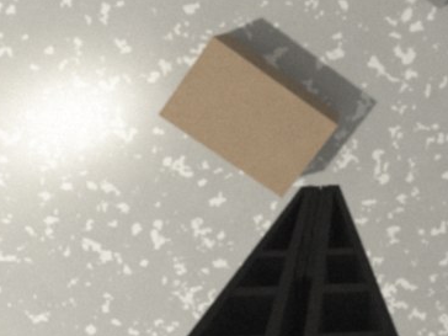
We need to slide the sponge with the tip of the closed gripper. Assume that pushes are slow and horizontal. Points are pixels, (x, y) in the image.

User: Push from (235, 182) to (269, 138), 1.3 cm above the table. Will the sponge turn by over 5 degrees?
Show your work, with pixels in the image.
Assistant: In the image, it goes mostly up.
The center of mass is at (254, 114).
The push's line passes right of the center of mass.
Pushing up, right of the center of mass, turns it counterclockwise.
Answer: Yes.
